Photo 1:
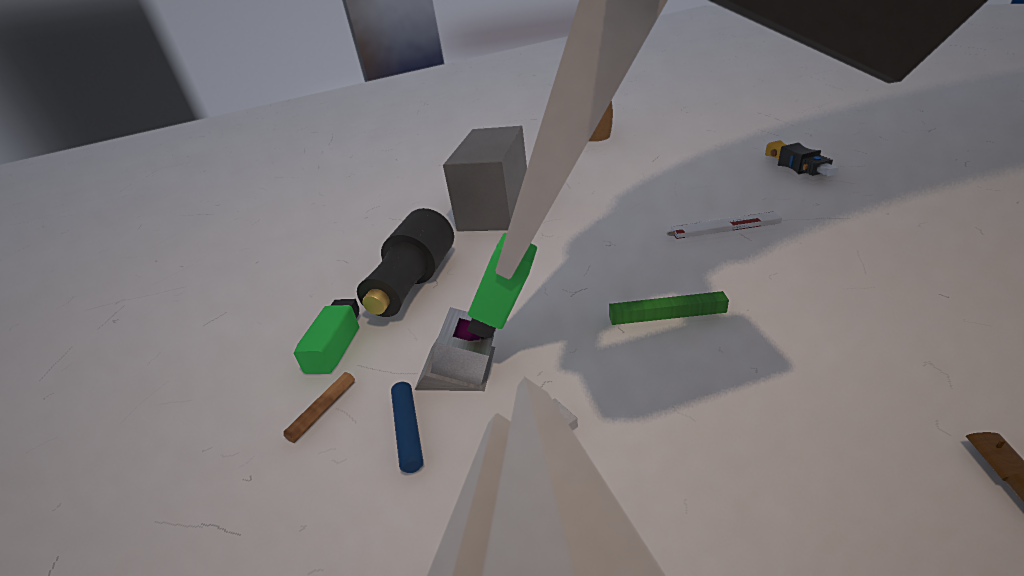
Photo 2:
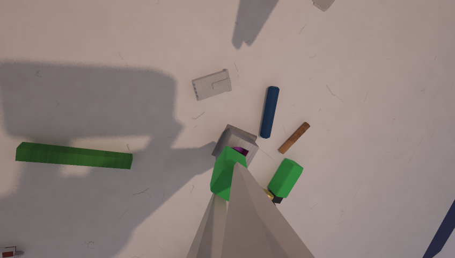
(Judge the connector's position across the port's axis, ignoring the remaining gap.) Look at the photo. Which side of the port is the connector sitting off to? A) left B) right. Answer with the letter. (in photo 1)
B
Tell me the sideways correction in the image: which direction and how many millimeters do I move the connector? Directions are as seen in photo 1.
Left, 5.8 mm
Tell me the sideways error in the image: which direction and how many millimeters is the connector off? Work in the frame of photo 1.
Right, 5.8 mm
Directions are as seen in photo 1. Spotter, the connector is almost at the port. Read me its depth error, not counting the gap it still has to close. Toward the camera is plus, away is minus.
-2.2 mm
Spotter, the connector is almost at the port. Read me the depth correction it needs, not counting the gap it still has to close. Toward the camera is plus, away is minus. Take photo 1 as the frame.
+2.2 mm
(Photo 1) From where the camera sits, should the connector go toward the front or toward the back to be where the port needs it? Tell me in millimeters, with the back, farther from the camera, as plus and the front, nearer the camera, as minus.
-2.2 mm
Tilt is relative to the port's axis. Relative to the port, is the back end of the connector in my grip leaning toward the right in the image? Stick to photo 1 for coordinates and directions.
Yes
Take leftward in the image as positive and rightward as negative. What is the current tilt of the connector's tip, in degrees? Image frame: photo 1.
8°
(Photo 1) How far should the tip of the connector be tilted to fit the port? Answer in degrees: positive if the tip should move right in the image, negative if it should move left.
+8°
